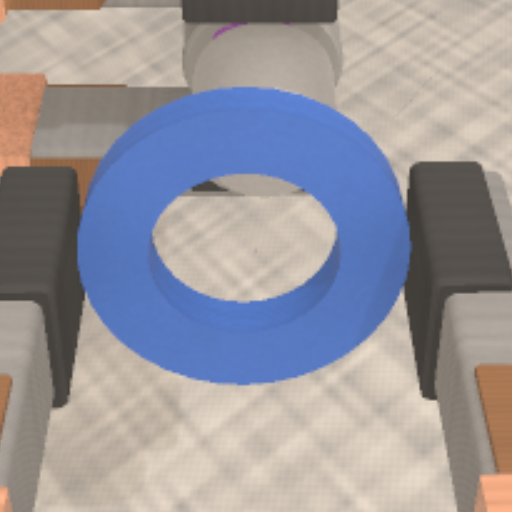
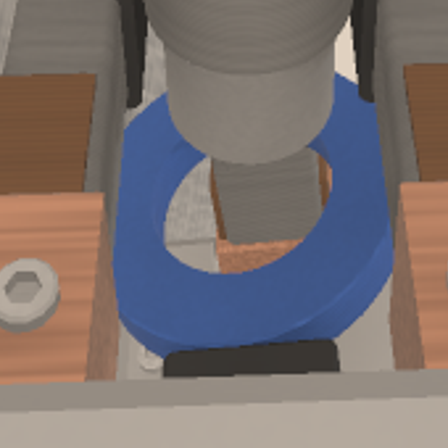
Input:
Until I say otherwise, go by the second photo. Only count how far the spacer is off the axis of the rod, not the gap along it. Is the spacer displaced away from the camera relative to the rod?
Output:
No
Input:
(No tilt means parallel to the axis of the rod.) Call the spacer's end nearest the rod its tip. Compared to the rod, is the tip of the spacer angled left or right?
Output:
Left.
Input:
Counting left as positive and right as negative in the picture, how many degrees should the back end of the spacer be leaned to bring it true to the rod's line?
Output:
13.0°
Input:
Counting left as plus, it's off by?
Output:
1.3 mm
